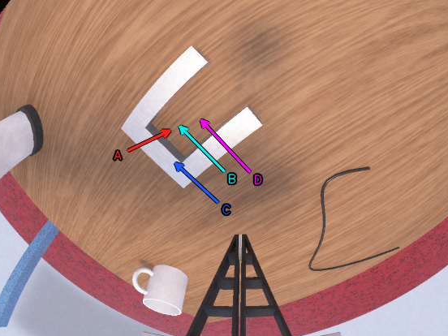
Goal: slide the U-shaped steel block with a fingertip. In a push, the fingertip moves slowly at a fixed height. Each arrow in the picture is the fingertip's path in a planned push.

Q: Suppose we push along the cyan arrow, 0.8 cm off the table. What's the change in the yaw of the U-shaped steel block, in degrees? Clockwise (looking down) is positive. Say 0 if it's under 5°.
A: 0
